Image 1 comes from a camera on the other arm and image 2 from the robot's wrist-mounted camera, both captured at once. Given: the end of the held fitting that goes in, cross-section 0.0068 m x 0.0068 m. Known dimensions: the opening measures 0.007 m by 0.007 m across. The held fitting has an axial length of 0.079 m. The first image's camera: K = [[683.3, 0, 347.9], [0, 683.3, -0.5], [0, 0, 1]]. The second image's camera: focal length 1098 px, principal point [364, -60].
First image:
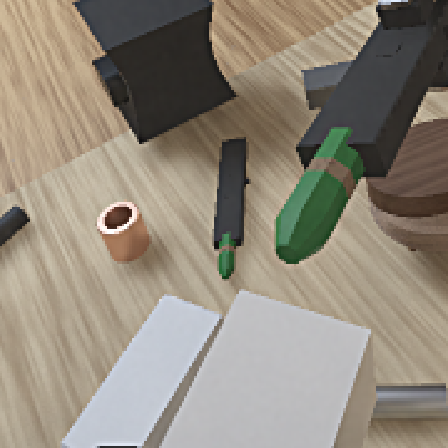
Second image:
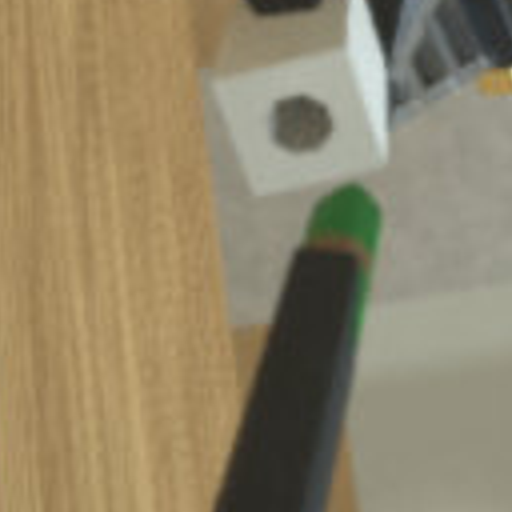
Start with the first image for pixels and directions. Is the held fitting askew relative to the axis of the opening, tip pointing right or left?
left

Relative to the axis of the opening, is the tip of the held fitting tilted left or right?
left

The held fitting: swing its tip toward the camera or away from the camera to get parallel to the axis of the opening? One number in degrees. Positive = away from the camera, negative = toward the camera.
6.5

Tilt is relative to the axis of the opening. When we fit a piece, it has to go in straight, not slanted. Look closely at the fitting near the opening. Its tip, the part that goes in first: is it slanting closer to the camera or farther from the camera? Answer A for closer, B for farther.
A

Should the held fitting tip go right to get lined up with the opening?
yes

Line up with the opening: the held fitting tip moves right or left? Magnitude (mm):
right, 6.6 mm

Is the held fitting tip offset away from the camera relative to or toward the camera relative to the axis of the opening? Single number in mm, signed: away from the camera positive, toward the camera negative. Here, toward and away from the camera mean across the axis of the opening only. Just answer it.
-2.7

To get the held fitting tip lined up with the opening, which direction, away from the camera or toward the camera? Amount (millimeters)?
away, 2.7 mm
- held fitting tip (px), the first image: [287, 254]
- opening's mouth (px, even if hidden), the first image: [310, 345]
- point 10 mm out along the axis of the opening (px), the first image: [340, 268]
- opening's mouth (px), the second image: [299, 124]
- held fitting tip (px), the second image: [354, 194]
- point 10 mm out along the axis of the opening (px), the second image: [292, 178]
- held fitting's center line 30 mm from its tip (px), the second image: [296, 424]
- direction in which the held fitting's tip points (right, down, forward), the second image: [0.14, -0.38, 0.92]
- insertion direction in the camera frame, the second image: [0.01, -0.37, 0.93]
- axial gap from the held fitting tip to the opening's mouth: 7.1 mm
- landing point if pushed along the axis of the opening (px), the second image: [355, 156]
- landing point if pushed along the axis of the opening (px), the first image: [261, 309]

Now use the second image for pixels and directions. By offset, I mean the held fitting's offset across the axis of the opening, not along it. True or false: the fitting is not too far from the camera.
False
